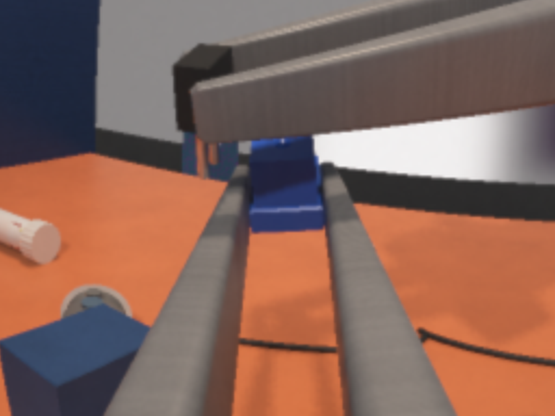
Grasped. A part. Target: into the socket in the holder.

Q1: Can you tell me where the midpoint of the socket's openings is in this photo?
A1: (282, 136)
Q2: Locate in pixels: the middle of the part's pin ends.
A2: (209, 168)
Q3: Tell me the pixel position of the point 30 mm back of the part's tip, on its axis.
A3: (203, 59)
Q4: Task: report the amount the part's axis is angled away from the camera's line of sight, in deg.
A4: 60.0°
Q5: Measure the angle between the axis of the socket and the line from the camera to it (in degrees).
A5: 60.4°
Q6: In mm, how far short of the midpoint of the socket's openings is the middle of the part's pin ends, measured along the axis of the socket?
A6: 1.0 mm
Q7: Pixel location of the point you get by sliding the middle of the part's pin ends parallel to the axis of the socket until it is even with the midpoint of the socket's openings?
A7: (210, 172)
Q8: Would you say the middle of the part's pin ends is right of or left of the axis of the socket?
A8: Left
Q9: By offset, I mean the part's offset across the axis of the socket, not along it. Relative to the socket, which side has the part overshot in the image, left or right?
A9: Left
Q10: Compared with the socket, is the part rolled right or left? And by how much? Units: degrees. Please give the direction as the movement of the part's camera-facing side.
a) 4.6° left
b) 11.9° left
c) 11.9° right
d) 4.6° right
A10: b
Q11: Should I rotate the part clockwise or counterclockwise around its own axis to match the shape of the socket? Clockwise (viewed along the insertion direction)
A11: Counterclockwise
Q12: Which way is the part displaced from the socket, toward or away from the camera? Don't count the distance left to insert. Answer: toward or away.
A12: toward
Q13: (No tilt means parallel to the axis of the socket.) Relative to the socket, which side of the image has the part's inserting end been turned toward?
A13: Left
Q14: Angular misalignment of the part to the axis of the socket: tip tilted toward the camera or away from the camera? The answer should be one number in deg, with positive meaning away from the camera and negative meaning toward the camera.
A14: -2.4
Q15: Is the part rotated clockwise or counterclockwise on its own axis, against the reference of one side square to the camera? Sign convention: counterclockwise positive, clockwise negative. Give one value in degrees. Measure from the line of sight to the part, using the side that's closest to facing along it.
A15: -21.0
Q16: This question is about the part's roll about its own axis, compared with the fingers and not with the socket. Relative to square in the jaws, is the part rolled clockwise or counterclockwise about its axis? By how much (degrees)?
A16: Clockwise, 29.1°
